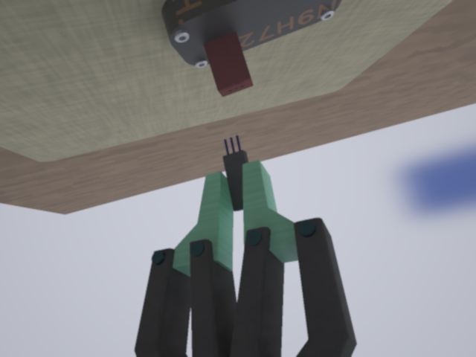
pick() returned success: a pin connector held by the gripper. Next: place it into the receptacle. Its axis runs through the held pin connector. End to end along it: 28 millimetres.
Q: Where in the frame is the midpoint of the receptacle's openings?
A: (236, 88)
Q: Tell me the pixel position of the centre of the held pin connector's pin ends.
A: (230, 137)
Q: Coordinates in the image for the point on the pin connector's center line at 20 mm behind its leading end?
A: (241, 187)
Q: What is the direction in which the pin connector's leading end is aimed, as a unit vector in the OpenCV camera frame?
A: [-0.20, -0.96, 0.17]
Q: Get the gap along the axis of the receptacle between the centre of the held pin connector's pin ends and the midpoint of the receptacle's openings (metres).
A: 0.0179 m
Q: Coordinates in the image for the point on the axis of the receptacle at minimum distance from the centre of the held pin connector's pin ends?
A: (249, 132)
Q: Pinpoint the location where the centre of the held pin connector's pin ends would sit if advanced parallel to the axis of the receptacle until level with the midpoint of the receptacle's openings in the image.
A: (217, 93)
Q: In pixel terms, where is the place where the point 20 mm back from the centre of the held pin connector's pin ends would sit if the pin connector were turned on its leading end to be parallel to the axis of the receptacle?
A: (246, 187)
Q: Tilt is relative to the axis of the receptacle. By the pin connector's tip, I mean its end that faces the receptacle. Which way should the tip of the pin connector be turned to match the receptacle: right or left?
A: Left
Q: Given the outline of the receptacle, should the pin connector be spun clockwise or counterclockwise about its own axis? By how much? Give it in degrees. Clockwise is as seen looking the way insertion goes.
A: Unclear from this view: somewhere between 22° clockwise and 8° counterclockwise. A closer look or another angle would help.
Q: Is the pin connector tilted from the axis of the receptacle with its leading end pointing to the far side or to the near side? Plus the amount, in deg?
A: Far side, 7°
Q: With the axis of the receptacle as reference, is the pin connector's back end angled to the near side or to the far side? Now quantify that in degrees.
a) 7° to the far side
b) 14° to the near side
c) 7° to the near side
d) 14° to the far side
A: c
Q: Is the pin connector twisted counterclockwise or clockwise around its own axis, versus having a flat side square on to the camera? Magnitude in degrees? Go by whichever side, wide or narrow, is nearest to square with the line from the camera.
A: Unclear from this view: probably between 9° counterclockwise and 39° counterclockwise. A closer look or another angle would help.
